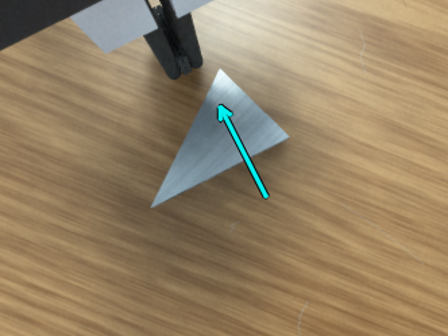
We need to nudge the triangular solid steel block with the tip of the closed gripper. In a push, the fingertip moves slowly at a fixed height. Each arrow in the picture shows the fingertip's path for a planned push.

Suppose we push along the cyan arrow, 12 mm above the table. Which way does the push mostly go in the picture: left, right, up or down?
up

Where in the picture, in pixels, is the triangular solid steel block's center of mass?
(220, 139)

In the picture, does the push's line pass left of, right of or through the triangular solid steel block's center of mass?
Right of it

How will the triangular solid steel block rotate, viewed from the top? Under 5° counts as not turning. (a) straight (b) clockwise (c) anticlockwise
c
